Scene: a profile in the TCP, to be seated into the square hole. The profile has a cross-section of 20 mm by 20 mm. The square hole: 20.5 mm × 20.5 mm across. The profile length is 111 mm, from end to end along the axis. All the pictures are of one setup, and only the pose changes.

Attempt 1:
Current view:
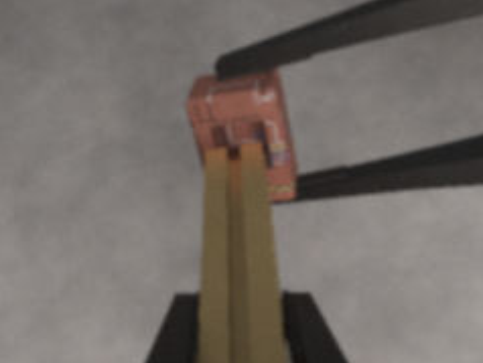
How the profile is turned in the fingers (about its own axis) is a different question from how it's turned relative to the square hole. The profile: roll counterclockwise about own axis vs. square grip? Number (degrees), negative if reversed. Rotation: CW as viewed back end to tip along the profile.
+10
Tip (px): [237, 170]
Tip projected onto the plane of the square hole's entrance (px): [242, 153]

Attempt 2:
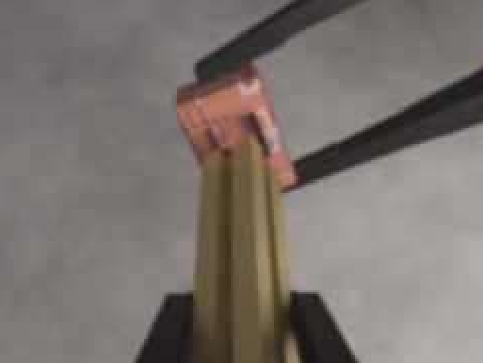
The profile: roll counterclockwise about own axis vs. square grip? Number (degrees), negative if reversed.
+32
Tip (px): [241, 165]
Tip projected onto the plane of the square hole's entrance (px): [237, 143]

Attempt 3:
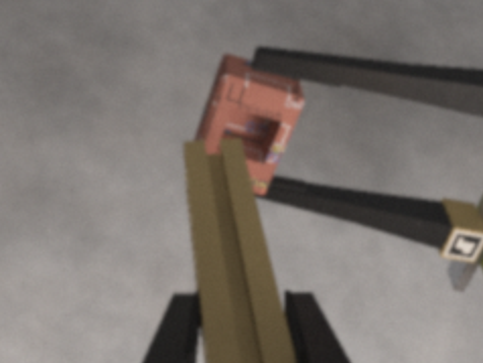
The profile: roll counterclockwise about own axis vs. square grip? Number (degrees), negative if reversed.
0
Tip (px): [212, 164]
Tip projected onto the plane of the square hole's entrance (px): [214, 126]

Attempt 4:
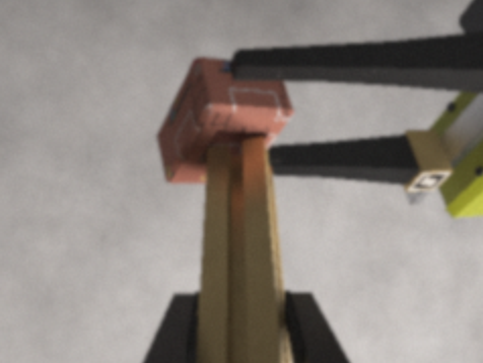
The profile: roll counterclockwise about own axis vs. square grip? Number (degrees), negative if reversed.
+13
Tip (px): [241, 165]
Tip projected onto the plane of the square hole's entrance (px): [237, 151]

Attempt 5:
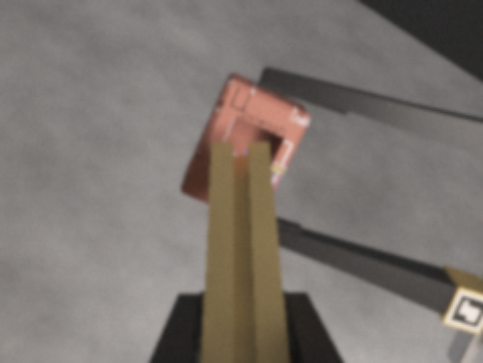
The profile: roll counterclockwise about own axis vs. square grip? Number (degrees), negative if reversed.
0
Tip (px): [240, 165]
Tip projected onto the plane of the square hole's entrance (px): [240, 157]

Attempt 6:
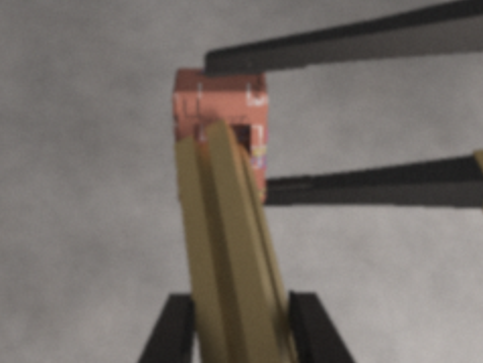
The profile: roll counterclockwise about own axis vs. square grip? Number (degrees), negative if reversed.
+27
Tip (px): [212, 151]
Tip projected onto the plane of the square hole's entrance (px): [212, 139]

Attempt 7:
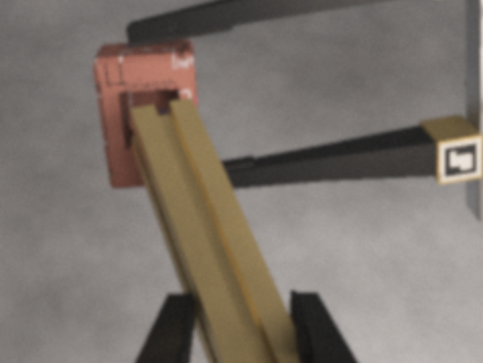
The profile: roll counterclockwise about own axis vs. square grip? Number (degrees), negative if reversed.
-6
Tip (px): [161, 125]
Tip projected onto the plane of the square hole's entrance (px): [162, 114]

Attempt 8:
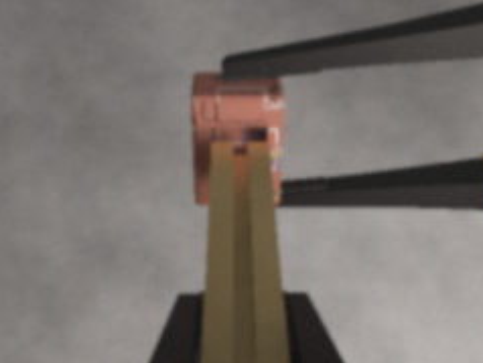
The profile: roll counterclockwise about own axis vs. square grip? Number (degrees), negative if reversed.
0
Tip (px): [240, 165]
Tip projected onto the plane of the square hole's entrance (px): [239, 151]
